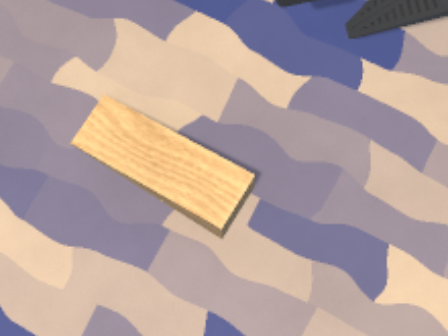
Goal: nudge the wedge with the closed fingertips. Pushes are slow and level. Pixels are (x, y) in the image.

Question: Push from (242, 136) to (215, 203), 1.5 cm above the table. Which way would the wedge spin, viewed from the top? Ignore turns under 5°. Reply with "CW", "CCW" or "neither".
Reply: CW
